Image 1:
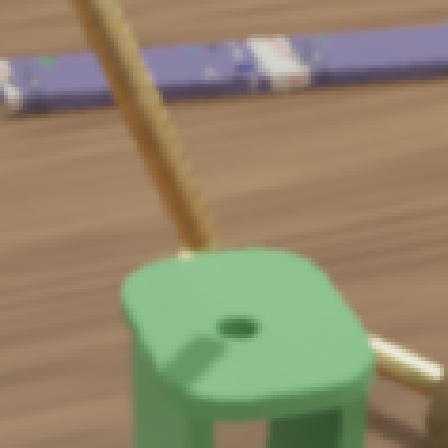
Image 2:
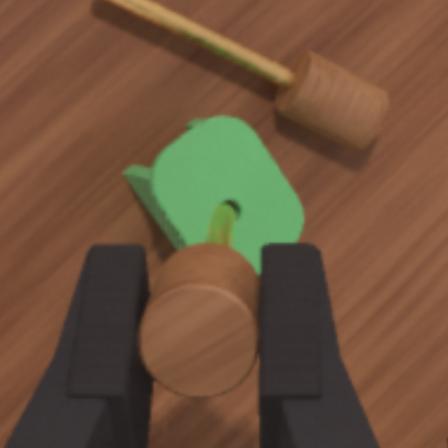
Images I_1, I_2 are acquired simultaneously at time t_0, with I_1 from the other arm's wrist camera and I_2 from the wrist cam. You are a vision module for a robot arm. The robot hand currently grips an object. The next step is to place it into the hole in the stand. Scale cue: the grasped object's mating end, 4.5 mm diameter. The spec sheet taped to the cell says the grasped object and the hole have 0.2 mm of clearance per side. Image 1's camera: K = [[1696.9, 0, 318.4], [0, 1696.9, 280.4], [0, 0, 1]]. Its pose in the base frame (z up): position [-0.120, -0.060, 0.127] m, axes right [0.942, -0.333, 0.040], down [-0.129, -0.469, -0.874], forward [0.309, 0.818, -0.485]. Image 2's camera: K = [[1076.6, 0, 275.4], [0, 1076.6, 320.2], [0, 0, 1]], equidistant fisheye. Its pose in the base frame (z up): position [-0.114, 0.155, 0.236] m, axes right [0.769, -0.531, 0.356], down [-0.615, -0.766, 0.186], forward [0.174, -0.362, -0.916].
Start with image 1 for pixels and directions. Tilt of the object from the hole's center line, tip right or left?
Right
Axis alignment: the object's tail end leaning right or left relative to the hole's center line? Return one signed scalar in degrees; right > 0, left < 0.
-22
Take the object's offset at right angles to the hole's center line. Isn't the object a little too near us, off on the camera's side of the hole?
No
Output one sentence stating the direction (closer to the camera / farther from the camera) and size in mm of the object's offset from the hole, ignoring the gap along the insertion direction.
The object is 2 mm farther from the camera.
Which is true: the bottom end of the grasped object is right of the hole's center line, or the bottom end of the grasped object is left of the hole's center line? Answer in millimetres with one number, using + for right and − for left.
-4
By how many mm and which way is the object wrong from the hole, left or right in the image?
4 mm left
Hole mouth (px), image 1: (238, 326)
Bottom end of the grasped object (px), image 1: (203, 243)
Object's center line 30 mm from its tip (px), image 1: (94, 5)
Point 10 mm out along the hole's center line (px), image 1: (239, 248)
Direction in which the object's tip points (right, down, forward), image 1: [0.34, 0.81, 0.49]
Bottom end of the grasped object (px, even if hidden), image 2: (223, 214)
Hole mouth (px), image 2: (230, 212)
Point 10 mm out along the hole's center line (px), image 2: (246, 216)
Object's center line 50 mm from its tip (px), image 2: (208, 292)
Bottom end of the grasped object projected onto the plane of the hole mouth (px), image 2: (209, 210)
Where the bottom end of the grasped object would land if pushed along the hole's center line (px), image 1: (202, 317)
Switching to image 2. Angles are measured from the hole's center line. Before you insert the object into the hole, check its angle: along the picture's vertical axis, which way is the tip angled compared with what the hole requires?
Up
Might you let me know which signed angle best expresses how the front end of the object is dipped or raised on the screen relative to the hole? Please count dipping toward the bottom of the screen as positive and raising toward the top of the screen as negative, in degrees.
-13°
